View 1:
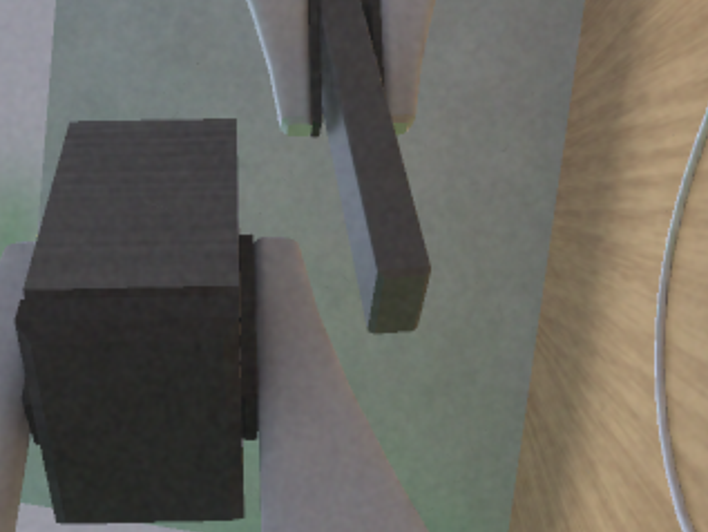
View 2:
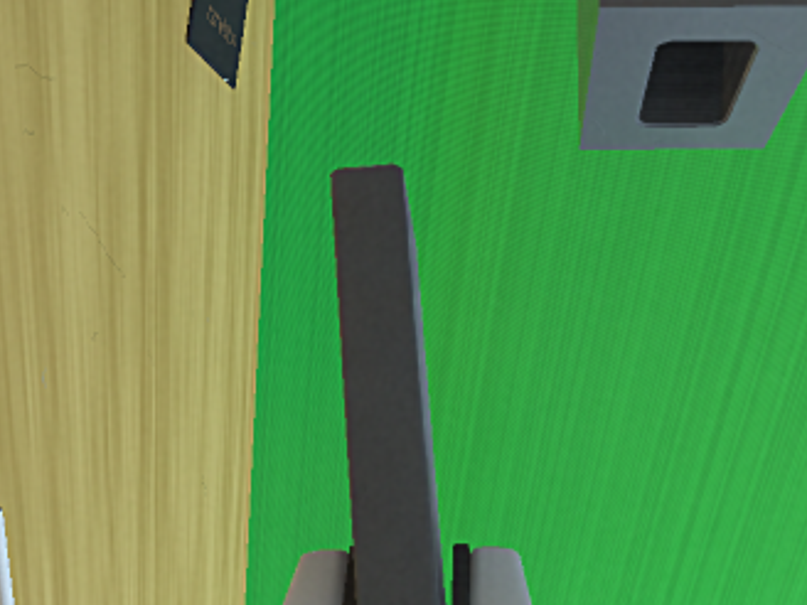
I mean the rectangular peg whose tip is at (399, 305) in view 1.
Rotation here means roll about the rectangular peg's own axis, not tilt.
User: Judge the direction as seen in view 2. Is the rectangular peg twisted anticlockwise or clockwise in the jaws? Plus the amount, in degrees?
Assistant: Anticlockwise, 0.6°
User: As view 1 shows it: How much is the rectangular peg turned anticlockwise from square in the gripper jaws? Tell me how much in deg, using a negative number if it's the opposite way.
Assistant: -0.6
